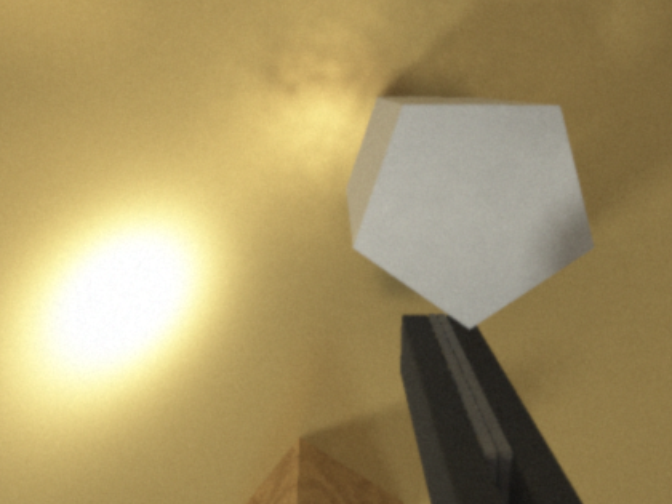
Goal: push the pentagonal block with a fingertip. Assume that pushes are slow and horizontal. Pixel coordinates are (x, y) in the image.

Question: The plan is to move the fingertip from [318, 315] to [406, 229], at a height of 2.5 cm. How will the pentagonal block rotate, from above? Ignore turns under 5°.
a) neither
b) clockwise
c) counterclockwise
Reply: a
